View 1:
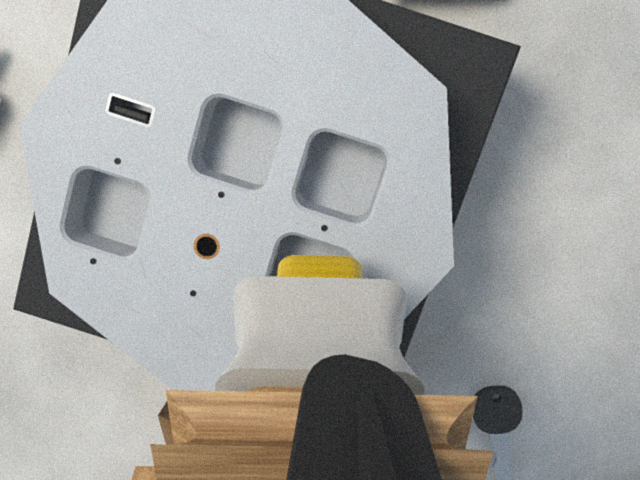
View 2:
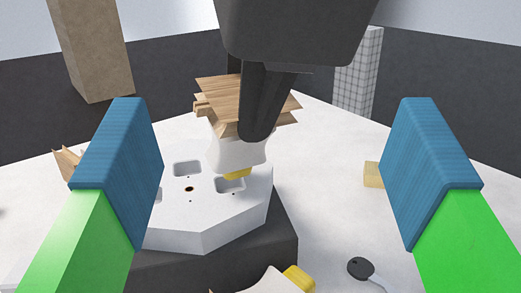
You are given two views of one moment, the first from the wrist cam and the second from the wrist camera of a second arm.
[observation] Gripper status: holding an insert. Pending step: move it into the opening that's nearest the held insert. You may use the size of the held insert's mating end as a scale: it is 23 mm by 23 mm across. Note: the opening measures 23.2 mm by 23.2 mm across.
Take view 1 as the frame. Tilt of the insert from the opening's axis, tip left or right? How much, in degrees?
left, 7°

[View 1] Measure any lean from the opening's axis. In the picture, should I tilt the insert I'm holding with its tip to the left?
No

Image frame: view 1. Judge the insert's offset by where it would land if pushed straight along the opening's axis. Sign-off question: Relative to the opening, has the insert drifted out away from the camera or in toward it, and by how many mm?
In toward the camera, 1.9 mm

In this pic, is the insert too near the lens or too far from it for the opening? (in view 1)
Too near

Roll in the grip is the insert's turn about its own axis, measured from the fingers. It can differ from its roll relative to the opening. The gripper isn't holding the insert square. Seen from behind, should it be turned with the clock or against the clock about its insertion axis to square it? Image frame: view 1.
It should be turned with the clock.

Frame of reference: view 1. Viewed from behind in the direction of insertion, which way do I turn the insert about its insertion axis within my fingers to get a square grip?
Clockwise

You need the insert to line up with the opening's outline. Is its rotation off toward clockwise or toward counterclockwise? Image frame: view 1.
It's off toward counterclockwise.

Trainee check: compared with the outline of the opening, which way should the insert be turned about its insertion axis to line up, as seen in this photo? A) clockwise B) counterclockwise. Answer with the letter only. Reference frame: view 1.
A

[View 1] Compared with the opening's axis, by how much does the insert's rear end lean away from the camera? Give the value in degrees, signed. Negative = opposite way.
19

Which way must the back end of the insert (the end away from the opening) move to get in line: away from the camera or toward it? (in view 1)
Toward it
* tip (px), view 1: x=319, y=287
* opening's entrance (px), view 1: x=307, y=279
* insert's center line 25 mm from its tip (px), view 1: x=319, y=348
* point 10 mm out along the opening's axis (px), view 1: x=305, y=288
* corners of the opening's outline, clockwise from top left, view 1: x=282, y=231, x=356, y=255, x=332, y=325, x=260, y=302
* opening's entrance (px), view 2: x=230, y=182
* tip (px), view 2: x=233, y=167
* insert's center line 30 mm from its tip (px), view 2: x=239, y=140
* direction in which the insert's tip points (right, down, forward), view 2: [-0.20, 0.68, 0.70]
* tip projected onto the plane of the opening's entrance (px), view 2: x=234, y=180
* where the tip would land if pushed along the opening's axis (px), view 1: x=321, y=276

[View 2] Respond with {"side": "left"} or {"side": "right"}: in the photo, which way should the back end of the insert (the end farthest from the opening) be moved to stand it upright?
{"side": "left"}

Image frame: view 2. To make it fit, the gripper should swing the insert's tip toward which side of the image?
Right

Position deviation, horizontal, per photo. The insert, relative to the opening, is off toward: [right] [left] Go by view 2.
Right

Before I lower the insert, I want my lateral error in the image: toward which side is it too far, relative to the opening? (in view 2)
The right.

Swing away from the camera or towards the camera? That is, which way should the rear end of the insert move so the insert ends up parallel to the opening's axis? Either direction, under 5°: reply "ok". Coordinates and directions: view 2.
away

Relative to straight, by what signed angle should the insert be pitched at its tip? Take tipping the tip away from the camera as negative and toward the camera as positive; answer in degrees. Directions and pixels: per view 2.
+18°
